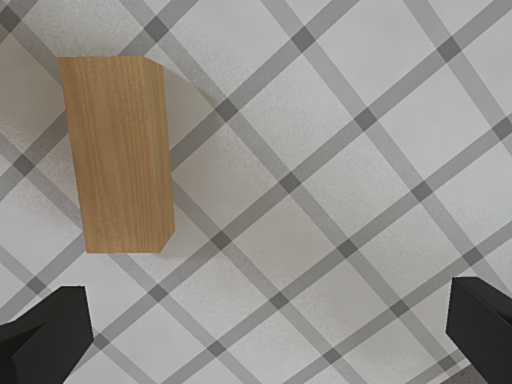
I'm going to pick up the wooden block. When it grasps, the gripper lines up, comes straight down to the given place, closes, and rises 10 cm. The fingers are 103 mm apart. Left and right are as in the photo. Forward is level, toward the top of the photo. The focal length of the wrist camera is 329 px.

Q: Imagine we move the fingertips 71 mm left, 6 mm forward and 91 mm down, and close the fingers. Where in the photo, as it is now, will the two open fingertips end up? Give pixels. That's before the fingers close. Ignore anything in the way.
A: [43, 205] and [228, 200]

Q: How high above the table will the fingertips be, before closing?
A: 8 mm

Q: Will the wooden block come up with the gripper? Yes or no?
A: Yes
